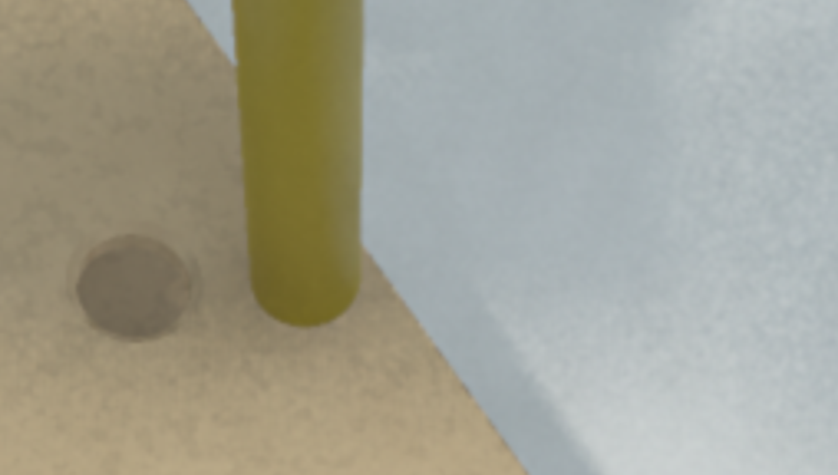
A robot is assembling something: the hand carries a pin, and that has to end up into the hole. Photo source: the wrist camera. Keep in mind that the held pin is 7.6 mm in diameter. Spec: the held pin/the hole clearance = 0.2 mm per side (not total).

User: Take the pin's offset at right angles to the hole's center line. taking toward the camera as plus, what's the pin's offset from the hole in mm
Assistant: -2.5 mm

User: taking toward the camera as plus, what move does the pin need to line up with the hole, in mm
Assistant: +2.5 mm

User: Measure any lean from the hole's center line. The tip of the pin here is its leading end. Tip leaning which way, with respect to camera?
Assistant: Away from the camera.

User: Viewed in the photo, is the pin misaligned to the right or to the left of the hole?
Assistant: Right

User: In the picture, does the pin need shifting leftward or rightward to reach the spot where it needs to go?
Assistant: It needs shifting leftward.

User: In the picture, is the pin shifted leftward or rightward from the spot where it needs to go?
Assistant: It's shifted rightward.

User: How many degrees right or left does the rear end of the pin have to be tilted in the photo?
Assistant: 6.4° right.
